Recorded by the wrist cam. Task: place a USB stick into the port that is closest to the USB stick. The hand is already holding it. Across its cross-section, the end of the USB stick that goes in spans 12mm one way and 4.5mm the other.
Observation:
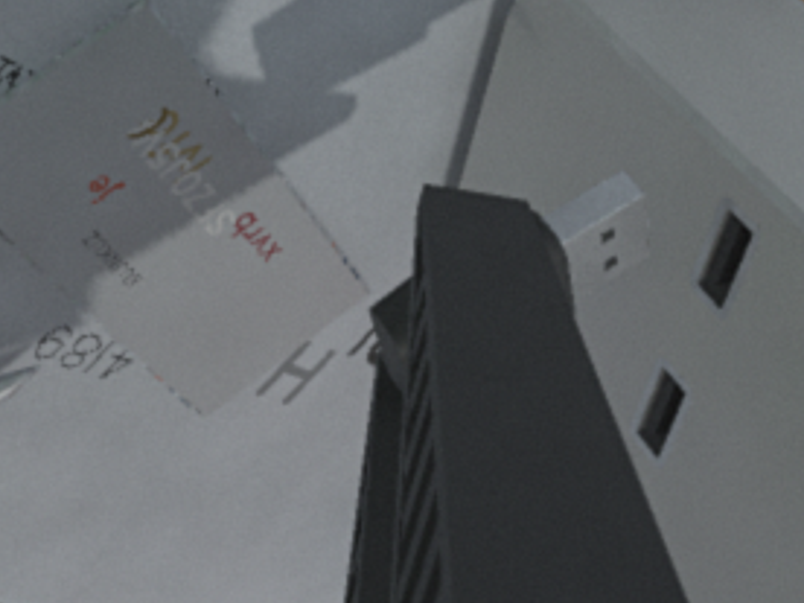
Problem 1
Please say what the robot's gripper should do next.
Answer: Tilt the USB stick's back end 14.4° toward the top of the picture and 18.9° nearer to the camera, pivoting on its leading end. Move the USB stick 8 mm toward the bottom of the picture and 4 mm nearer to the camera. Then push it straight in.

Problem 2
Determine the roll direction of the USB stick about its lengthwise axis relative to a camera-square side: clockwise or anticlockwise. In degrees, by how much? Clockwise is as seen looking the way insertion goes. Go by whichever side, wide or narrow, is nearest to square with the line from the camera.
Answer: anticlockwise, 32.6°
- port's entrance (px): (724, 259)
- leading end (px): (637, 212)
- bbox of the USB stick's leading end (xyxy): [623, 168, 651, 255]
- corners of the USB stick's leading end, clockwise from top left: (623, 168), (646, 193), (651, 255), (628, 231)
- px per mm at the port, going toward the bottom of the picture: 8.8
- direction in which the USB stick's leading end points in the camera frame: [0.85, -0.44, 0.30]
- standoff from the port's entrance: 7 mm
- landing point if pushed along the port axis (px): (684, 199)
